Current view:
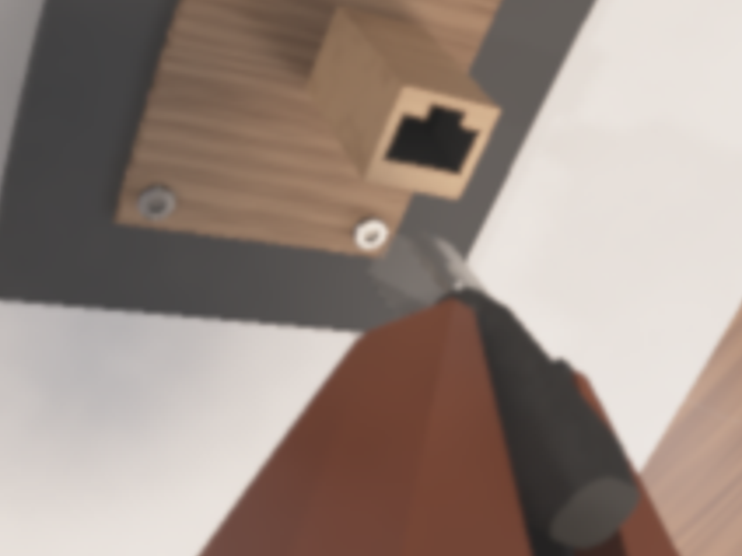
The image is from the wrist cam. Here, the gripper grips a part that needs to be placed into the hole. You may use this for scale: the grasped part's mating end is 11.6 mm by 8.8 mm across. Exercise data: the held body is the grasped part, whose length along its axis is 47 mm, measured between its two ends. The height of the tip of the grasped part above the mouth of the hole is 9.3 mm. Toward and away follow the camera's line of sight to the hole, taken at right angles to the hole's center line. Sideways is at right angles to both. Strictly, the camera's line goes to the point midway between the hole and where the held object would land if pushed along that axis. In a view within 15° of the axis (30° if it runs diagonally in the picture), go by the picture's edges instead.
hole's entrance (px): (432, 144)
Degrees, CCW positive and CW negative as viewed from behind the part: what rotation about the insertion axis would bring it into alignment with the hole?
19.9°
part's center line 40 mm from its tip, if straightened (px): (542, 482)
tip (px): (411, 268)
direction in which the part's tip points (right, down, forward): [-0.46, -0.62, 0.63]
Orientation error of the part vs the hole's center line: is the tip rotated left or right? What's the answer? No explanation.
left
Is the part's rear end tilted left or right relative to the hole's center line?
right
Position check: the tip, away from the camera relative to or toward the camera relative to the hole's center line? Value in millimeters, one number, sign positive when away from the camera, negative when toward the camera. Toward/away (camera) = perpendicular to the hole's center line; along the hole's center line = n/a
7.9
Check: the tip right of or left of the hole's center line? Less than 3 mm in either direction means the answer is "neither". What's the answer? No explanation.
left
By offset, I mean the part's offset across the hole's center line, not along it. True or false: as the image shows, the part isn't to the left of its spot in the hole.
False
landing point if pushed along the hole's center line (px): (387, 230)
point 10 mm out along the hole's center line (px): (460, 182)
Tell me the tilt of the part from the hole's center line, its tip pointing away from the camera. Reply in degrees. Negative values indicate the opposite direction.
0.1
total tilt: 3.6°
